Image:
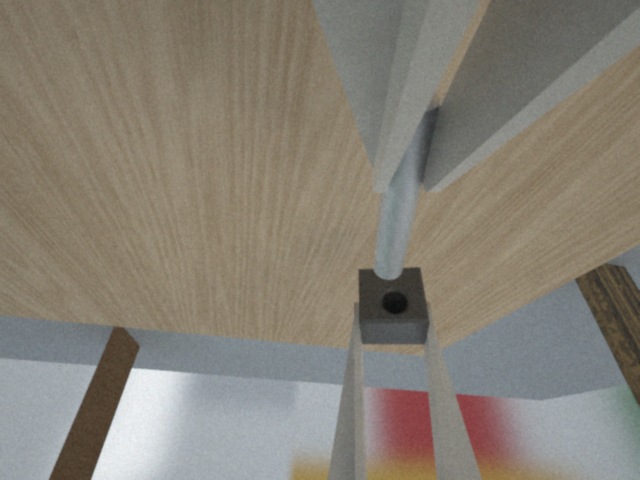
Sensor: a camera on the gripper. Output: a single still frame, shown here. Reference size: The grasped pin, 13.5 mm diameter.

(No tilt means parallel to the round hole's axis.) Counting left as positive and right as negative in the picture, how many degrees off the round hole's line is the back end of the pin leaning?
-5°

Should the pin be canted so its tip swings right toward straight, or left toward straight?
Right

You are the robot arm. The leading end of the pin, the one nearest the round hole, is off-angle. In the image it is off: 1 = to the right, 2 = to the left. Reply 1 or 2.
2

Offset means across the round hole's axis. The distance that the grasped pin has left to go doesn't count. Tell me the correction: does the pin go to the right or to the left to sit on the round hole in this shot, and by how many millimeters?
To the right, 4 millimeters

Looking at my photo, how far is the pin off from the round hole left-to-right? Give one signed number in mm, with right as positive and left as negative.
-4 mm

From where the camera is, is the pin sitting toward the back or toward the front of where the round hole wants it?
back

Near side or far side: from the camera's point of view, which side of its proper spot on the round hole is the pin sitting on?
Far side

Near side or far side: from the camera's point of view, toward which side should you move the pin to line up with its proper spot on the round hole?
Near side
